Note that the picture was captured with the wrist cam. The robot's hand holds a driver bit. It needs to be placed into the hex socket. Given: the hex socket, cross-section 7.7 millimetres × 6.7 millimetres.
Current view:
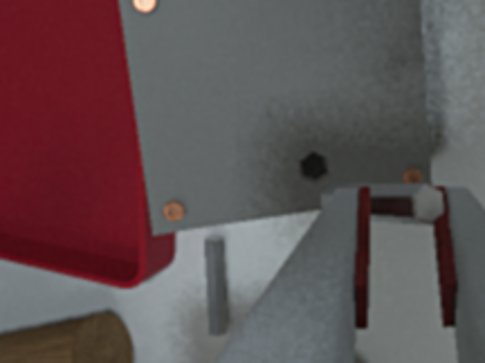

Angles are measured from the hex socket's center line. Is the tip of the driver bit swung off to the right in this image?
No.

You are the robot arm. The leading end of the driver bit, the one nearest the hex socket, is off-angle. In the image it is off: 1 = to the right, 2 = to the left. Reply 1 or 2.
2

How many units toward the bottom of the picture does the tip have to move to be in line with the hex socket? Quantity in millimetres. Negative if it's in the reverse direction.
-0.1

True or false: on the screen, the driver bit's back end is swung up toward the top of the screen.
True

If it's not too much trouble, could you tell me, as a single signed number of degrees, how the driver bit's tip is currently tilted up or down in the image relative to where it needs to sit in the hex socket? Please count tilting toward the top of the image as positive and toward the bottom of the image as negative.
-12°

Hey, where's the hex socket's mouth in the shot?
(315, 166)

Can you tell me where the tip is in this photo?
(333, 201)

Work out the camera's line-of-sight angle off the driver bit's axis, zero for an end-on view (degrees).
27°

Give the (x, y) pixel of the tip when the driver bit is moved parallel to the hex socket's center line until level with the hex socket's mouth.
(310, 167)

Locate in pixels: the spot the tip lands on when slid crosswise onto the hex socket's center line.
(339, 200)

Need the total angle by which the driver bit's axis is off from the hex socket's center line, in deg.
21°
